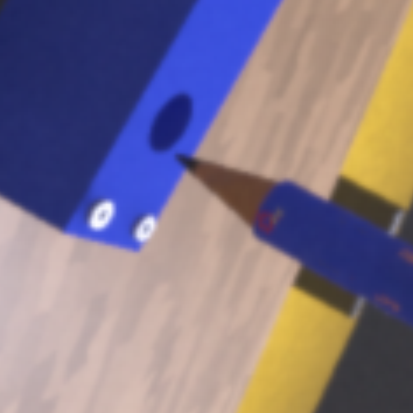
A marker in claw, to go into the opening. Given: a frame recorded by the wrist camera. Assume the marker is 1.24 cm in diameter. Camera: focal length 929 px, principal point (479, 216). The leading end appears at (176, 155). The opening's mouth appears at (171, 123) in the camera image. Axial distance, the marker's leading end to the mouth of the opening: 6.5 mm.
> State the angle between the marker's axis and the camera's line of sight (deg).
62.5
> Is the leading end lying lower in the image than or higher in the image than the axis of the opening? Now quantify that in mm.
5.0 mm lower
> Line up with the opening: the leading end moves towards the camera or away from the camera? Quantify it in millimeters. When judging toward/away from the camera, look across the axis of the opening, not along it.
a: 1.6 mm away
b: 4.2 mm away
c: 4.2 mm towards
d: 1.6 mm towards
b
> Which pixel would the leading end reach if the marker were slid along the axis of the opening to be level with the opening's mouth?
(148, 140)
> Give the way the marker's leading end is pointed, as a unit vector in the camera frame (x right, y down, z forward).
[-0.87, -0.46, 0.17]
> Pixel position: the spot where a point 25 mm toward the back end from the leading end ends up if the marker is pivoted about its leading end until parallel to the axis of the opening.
(288, 216)
